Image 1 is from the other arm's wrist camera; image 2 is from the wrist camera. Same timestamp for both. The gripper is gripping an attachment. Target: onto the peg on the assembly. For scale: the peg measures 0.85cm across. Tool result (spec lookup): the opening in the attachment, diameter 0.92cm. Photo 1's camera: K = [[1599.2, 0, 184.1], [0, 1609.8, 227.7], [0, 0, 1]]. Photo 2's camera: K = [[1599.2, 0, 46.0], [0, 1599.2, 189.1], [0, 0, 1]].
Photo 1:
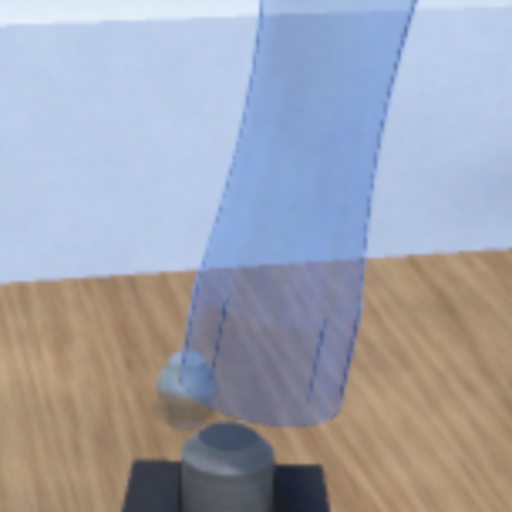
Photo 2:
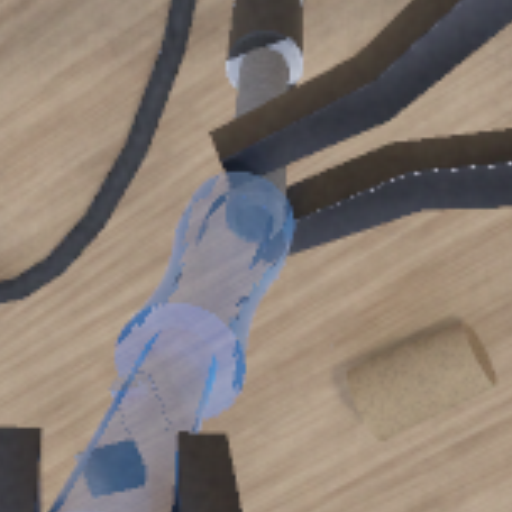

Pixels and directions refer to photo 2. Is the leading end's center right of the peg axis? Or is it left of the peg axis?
Left
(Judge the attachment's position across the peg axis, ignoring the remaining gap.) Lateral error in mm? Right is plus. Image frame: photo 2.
-2.0 mm
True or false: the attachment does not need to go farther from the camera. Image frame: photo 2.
False
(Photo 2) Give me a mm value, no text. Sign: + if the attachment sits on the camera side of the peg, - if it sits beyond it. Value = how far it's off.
2.1
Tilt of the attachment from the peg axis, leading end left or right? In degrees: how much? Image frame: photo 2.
7 deg right
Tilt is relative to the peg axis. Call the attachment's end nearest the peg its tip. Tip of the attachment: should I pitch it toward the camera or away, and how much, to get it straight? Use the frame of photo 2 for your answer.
Toward, 6°
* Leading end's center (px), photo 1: (259, 391)
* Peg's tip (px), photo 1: (228, 436)
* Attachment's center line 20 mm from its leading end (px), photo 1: (300, 182)
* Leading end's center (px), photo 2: (240, 221)
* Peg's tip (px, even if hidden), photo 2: (254, 221)
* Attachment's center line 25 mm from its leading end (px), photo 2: (209, 292)
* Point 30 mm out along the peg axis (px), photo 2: (247, 334)
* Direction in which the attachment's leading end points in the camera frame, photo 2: [0.26, -0.34, 0.90]
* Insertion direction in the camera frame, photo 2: [0.14, -0.45, 0.88]
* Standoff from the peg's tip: 4.1 mm
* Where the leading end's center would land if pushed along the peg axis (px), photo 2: (241, 208)
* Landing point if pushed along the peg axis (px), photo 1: (258, 432)
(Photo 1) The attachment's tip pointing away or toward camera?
toward
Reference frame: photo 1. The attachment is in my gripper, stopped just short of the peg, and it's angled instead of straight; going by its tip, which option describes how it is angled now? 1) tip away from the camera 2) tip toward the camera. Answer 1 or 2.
2
